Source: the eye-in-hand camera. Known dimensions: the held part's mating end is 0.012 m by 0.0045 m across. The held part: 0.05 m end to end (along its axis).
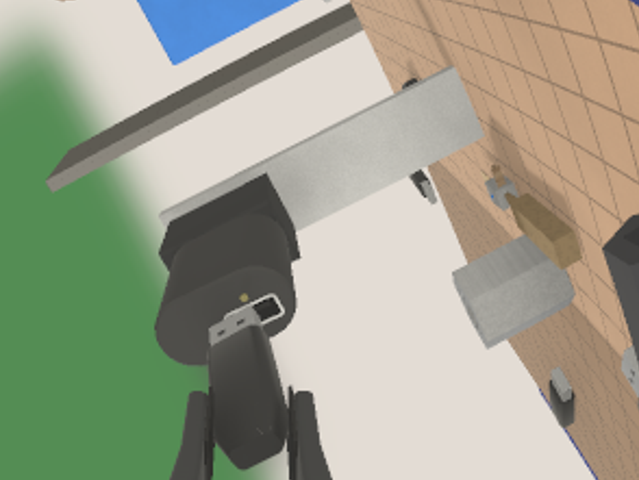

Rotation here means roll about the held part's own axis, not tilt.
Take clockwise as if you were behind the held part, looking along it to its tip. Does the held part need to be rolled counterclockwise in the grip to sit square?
No
